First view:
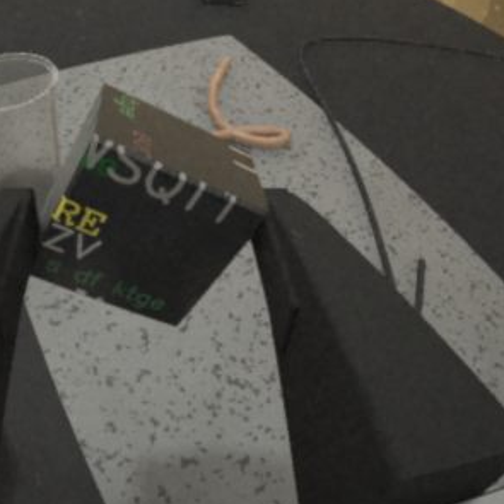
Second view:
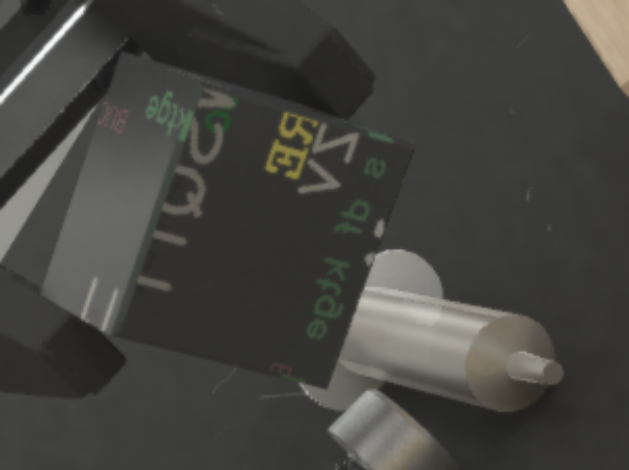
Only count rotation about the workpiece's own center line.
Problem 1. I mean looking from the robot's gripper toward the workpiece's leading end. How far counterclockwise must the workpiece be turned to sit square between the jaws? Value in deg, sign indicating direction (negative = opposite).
27
